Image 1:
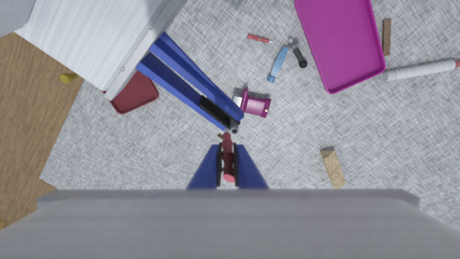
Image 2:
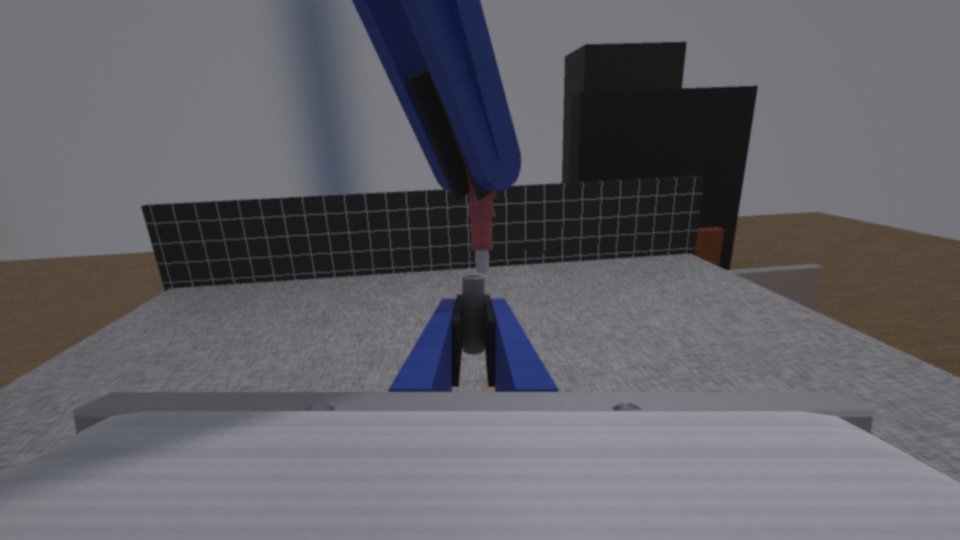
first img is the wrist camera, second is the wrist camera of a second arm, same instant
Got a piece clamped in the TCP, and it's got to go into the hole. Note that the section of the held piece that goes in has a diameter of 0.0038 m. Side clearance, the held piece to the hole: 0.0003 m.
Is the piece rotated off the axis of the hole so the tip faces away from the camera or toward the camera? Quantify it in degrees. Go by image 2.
2° toward
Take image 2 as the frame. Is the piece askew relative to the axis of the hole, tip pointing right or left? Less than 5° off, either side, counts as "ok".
ok
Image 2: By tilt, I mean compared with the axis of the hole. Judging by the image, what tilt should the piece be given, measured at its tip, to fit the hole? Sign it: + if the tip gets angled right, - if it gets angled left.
-2°
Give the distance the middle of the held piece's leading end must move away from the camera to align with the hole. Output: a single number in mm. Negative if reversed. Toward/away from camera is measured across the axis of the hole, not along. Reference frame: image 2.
6
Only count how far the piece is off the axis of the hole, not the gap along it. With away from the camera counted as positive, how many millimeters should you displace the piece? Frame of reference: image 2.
6 mm
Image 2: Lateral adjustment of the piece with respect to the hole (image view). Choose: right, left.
Left
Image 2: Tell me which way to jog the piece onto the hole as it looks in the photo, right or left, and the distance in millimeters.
Left, 3 millimeters
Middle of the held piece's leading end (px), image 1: (226, 130)
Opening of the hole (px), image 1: (234, 131)
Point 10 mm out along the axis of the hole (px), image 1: (235, 139)
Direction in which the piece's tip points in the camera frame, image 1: [-0.04, -0.59, 0.81]
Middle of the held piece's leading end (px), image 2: (482, 272)
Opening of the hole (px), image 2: (473, 276)
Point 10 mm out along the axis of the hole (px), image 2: (473, 243)
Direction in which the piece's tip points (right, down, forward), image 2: [0.03, 0.99, 0.10]
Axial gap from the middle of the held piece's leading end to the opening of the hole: 2 mm
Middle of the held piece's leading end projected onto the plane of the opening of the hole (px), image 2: (482, 279)
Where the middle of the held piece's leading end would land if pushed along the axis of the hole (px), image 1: (226, 128)
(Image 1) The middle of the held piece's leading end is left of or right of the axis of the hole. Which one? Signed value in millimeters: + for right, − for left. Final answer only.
-6
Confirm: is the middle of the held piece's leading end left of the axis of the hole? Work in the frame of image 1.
Yes
